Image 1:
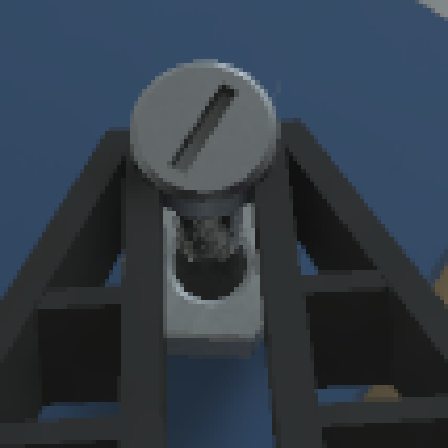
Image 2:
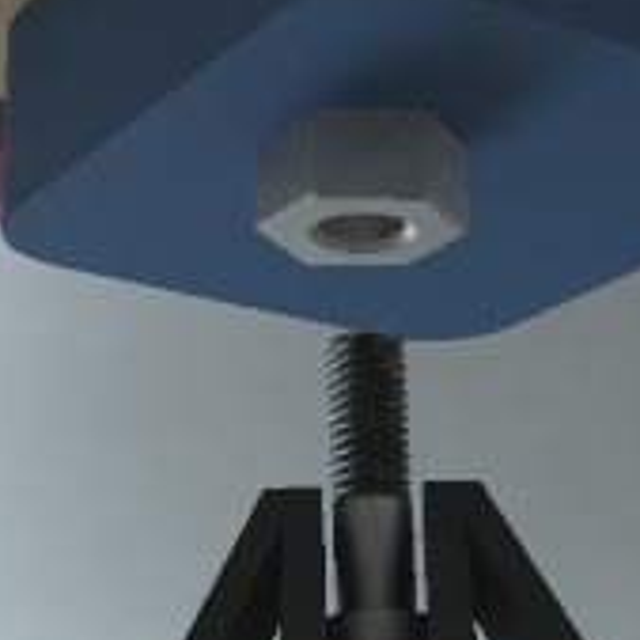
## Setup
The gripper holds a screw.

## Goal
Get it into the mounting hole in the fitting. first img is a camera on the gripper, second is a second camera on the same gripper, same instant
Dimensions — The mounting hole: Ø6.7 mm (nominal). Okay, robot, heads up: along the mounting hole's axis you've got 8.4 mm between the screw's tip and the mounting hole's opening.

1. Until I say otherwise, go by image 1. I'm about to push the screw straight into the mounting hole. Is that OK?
Yes. It's lined up and straight, so slide it straight in.
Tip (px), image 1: [209, 232]
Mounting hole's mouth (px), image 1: [210, 261]
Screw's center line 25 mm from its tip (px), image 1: [203, 131]
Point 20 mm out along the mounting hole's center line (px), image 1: [214, 194]
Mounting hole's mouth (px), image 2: [362, 233]
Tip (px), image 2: [365, 341]
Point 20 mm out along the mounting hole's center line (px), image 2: [363, 492]
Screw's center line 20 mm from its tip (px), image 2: [376, 607]
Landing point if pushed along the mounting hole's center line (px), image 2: [364, 234]
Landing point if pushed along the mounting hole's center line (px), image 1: [207, 259]
